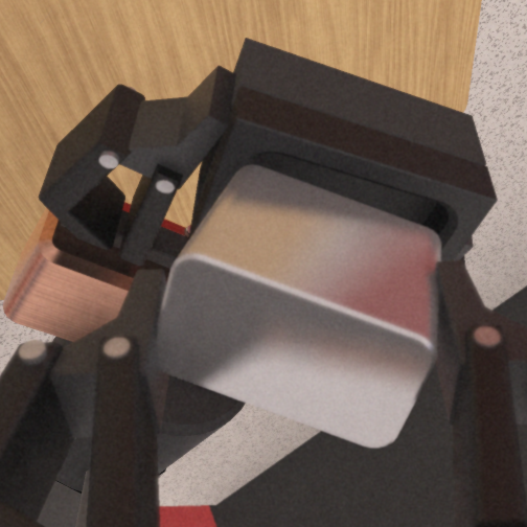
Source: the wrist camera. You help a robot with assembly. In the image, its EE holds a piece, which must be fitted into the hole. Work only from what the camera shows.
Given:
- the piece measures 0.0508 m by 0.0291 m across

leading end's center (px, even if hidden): (324, 247)
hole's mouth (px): (336, 229)
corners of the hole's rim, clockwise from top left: (256, 152), (458, 213), (403, 293), (219, 243)
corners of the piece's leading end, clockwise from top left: (242, 161), (444, 235), (400, 327), (214, 259)
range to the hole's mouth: 18.4 cm
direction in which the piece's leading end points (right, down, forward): [0.18, -0.48, 0.86]
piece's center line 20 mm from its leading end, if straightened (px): (326, 309)
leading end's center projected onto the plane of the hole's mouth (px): (323, 224)
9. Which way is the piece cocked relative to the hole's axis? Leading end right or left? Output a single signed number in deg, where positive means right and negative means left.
10
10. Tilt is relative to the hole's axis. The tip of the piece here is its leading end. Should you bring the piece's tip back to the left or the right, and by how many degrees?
The left, 10°
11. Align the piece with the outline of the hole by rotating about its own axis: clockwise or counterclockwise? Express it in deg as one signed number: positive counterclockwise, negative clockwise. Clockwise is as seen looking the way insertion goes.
-5
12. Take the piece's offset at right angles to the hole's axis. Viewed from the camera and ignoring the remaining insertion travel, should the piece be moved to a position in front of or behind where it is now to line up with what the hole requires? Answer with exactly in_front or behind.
behind
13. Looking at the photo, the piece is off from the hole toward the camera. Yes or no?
Yes
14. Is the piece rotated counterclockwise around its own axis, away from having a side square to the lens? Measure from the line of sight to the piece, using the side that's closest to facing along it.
no
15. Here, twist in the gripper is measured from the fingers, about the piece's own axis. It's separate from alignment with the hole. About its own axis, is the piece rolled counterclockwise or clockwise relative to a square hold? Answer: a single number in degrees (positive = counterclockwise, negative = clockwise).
-19
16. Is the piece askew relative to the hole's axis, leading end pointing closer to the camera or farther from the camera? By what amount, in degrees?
16° farther
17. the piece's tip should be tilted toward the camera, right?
yes
